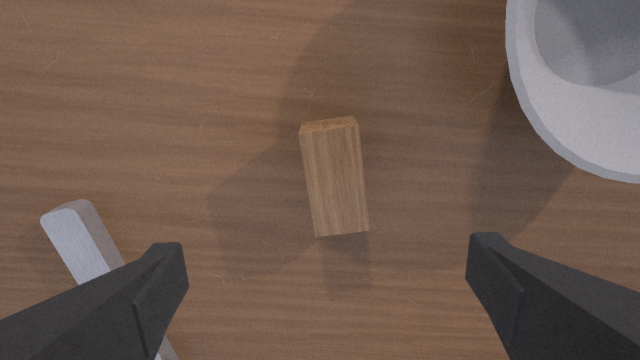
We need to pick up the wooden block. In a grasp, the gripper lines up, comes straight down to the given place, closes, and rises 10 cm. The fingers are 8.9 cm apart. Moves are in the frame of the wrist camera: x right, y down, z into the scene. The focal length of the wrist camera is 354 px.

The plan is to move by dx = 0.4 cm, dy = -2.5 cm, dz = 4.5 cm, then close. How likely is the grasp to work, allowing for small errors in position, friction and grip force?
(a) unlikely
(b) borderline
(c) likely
b

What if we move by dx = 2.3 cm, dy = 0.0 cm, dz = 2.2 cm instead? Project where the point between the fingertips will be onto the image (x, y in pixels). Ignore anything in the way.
(384, 247)

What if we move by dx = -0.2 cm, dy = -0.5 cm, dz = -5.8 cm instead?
(318, 316)

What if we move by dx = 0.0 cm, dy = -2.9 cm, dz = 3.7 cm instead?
(324, 172)

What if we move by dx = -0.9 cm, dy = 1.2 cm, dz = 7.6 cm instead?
(307, 250)
